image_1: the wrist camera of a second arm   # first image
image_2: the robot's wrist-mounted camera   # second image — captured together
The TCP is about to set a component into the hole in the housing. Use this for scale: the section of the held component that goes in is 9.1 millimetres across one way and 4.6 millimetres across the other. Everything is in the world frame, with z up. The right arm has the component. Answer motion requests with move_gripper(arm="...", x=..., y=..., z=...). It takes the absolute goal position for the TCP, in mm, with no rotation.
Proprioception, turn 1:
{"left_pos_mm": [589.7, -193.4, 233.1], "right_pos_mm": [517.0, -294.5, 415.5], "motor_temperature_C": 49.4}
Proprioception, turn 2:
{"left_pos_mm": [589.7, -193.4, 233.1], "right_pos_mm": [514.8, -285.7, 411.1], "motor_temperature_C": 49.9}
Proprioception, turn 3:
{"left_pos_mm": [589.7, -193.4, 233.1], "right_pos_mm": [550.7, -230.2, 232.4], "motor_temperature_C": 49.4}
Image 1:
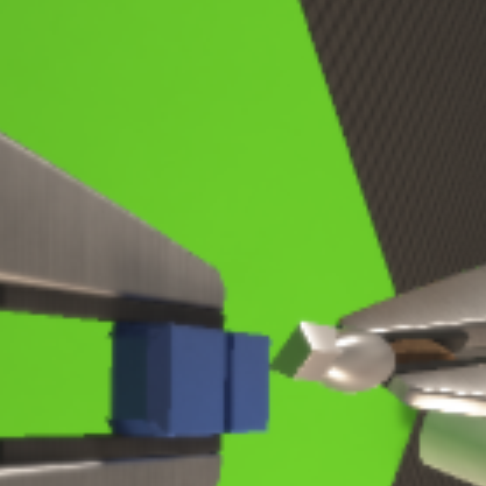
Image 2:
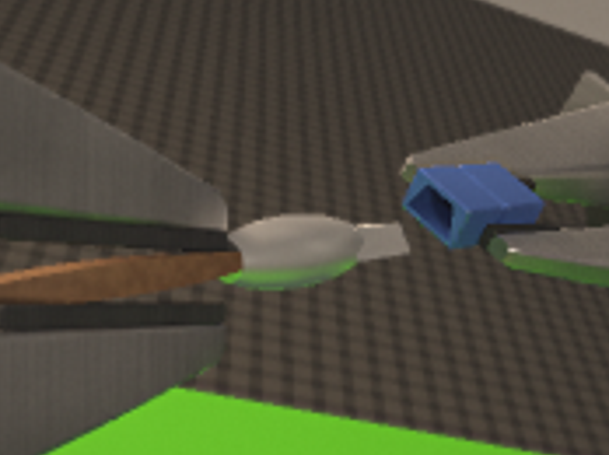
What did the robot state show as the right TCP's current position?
[550.7, -230.2, 232.4]
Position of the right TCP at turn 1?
[517.0, -294.5, 415.5]
